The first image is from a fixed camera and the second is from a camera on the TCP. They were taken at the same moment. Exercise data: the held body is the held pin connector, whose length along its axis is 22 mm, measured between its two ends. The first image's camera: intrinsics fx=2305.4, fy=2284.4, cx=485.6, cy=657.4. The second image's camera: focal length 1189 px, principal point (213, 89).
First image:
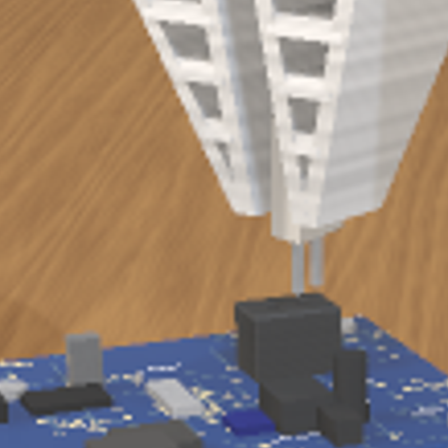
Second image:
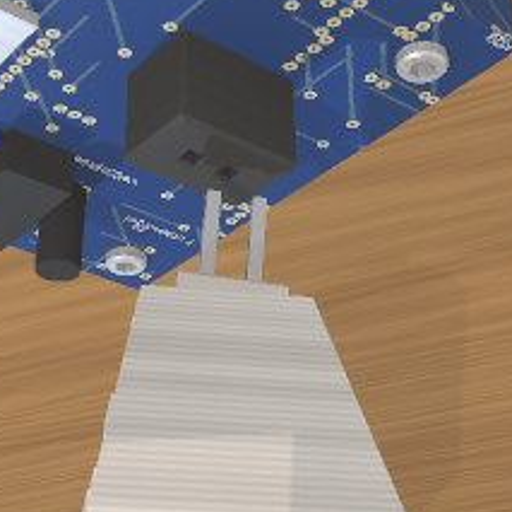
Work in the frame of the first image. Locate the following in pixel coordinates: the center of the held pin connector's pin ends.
(306, 288)

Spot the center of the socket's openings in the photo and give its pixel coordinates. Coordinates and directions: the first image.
(287, 303)

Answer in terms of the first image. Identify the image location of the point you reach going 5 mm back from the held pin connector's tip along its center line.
(307, 249)

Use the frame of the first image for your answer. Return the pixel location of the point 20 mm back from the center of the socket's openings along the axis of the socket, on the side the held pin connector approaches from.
(280, 139)

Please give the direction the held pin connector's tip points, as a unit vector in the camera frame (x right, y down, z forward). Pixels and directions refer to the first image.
[-0.05, 0.84, 0.54]

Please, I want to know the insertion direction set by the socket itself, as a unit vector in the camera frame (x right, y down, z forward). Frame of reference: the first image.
[0.00, 0.91, 0.42]

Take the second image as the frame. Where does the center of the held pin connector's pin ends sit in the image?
(236, 196)

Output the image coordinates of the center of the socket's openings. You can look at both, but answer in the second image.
(210, 166)

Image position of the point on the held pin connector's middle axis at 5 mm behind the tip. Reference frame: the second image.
(231, 258)

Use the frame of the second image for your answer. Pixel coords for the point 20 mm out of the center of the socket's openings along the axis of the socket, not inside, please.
(210, 425)

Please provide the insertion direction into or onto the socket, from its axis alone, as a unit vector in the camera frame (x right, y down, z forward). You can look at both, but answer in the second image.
[0.00, -0.80, 0.60]

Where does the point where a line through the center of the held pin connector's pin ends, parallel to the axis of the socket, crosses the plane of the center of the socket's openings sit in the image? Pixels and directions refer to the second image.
(236, 178)

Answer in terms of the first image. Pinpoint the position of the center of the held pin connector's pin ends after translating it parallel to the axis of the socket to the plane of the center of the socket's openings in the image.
(307, 301)

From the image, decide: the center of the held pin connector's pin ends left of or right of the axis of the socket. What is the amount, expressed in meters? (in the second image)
Right, 0.002 m

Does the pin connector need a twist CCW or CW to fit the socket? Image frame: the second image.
It needs a 29° twist CW.

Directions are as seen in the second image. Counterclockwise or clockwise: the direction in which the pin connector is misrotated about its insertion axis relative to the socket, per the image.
counterclockwise

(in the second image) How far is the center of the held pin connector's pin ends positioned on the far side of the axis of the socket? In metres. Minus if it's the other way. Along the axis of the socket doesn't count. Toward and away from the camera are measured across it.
0.002

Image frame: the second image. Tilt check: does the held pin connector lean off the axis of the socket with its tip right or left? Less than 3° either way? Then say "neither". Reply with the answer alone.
Right

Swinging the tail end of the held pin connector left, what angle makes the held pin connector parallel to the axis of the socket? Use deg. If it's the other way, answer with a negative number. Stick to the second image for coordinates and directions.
-5
